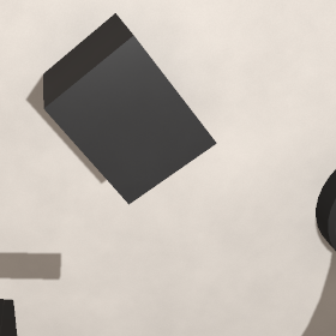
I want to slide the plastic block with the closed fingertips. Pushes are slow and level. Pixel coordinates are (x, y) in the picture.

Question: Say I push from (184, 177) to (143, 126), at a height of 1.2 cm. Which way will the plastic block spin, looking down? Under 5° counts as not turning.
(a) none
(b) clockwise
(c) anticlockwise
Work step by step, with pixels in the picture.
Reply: In the picture, it goes mostly up.
The center of mass is at (122, 105). Projected to the push's height, it's at (117, 94).
The push's line passes through the center of mass.
Pushing up, through the center of mass, slides it with almost no turn.
Answer: a
